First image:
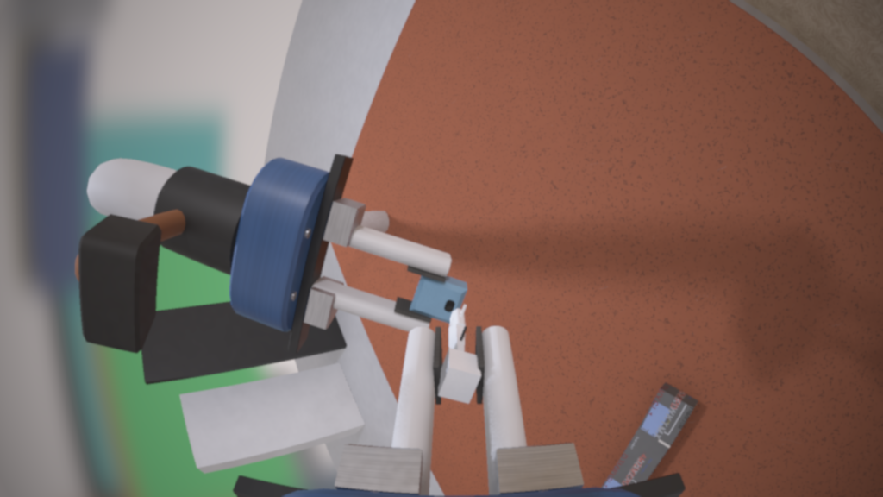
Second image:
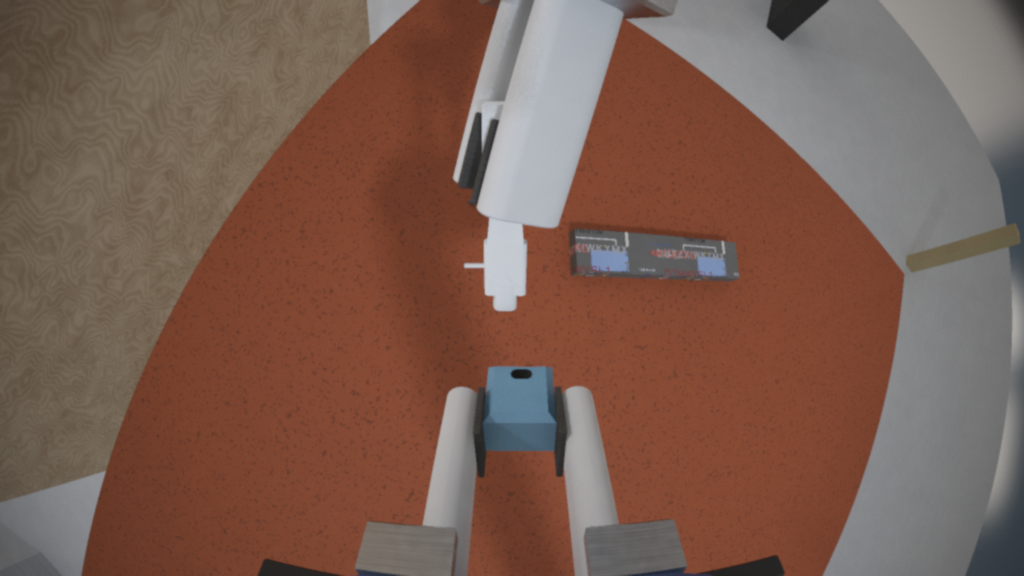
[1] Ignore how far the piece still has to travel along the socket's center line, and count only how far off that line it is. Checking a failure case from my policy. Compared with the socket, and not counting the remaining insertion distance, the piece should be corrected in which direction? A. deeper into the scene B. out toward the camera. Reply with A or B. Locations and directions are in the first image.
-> A
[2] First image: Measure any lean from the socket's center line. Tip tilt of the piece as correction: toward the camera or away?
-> As correction, the tip should be tilted 2° away from the camera.
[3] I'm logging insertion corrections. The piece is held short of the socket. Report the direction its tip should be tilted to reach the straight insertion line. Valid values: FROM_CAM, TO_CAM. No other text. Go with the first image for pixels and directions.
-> FROM_CAM
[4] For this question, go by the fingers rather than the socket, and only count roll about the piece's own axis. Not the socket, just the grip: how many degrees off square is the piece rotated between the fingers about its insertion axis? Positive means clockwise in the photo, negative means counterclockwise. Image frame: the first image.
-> 19°
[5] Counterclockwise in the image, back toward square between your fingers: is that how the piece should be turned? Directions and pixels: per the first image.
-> Yes
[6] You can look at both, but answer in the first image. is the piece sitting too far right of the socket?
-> yes
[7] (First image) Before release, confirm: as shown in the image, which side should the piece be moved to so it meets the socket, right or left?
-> Left
